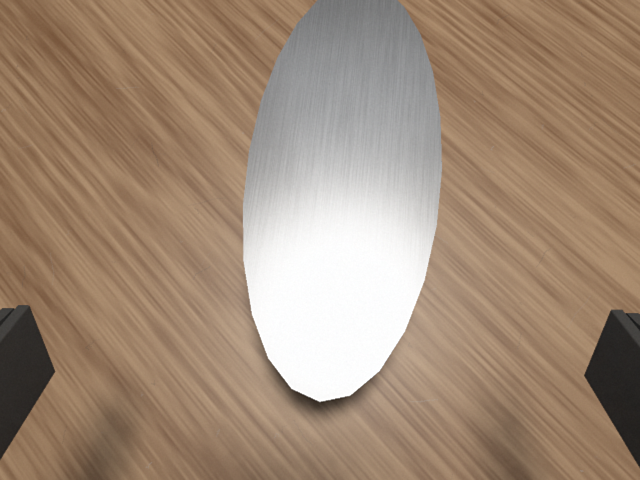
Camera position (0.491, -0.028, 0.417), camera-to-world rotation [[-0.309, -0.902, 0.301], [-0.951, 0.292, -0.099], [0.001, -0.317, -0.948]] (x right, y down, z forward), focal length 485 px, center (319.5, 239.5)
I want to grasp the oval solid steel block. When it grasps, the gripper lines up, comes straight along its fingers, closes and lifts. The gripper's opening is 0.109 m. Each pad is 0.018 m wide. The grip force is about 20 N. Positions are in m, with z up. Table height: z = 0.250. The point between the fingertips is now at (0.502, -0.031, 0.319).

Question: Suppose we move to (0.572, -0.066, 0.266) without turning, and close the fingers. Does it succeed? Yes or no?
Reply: Yes

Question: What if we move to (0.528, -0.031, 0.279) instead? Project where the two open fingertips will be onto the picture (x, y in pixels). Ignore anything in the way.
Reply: (105, 270) and (478, 272)

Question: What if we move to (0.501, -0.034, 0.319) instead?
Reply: (57, 342) and (610, 346)

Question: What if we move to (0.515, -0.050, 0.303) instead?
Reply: (151, 273) and (601, 276)
